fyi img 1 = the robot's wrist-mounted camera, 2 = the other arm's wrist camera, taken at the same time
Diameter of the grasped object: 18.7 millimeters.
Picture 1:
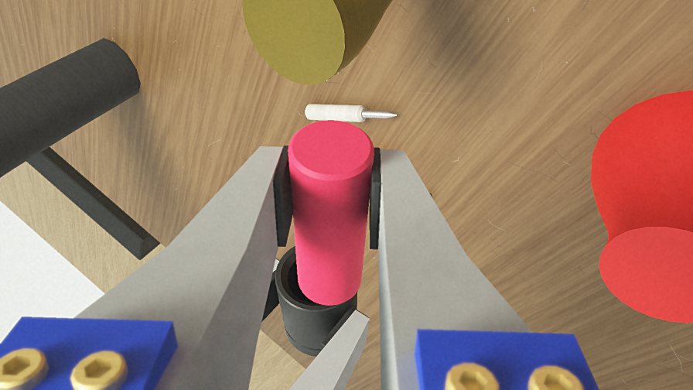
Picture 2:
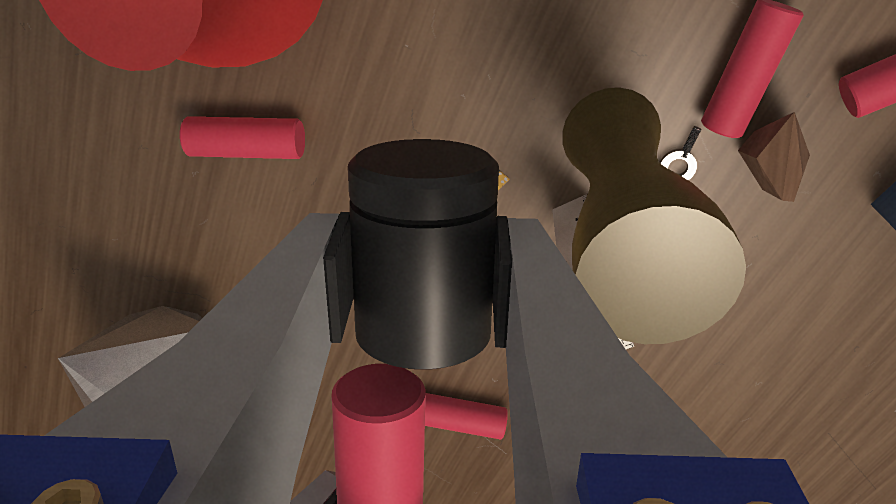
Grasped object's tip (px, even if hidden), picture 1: (329, 278)
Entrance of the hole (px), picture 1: (316, 273)
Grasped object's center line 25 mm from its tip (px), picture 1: (330, 227)
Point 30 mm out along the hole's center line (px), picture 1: (311, 216)
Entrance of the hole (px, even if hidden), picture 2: (423, 332)
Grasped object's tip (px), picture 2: (378, 388)
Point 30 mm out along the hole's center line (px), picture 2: (423, 451)
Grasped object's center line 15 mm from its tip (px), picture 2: (379, 446)
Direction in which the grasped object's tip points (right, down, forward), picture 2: [0.03, -0.90, -0.44]
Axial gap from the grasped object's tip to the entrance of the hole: 10.9 mm
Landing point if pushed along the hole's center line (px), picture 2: (377, 341)
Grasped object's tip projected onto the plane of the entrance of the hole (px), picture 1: (330, 296)
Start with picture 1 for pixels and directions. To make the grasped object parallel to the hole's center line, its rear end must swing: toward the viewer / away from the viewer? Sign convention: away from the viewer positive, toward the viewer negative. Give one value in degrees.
-0.7
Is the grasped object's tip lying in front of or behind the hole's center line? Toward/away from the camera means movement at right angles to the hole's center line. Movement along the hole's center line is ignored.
In front
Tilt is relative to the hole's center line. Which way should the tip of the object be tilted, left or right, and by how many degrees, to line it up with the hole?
Right, 2.0 degrees
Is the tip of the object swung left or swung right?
It's swung left.
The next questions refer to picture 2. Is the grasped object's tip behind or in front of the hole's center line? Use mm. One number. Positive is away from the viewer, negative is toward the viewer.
-3.1
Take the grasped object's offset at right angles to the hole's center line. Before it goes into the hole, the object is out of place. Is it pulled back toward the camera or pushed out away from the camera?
Pulled back
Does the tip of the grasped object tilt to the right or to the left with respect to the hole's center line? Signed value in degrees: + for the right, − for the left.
0.8
